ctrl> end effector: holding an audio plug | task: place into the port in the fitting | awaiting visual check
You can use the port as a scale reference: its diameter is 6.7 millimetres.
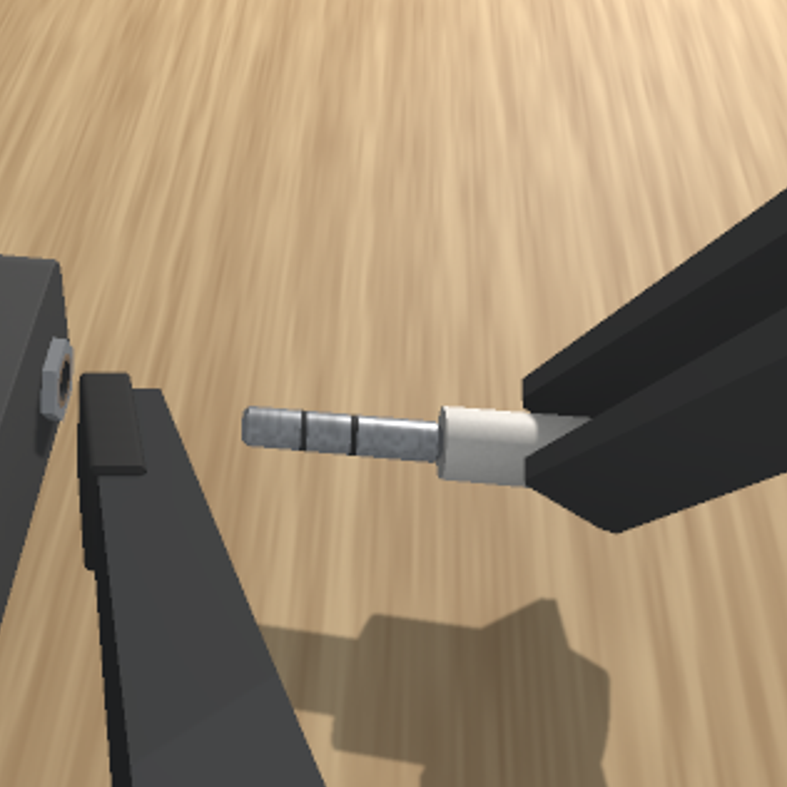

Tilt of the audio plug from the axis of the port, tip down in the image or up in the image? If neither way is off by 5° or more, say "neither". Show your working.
Tip at (242, 425)
30 mm back along its center line: (441, 442)
If it were straight, that would be at (441, 450)
The difference has a component of 8.0 px up in the image
At about 6.6 px/mm, that's 8.0 / 6.6 = 1.2 mm
Its tail end leans asin(1.2 / 30) = 2° that way, so its tip points down in the image
So: neither
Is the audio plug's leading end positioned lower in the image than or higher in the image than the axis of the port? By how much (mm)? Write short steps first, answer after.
Tip at (242, 425), port at (64, 380)
Gap along the axis ≈ 28.5 mm
Pushed straight in, it lands at (67, 403)
Its miss has a component of 21.9 px down in the image
Scale that way ≈ 6.15 px/mm
Offset = 21.9 / 6.15 = 3.6 mm
So: 3.6 mm lower
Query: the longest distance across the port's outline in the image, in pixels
42
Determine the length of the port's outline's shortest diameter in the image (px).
9
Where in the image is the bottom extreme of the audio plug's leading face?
(241, 439)
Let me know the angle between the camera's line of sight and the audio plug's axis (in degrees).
88
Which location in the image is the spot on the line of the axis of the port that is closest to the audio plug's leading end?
(243, 402)
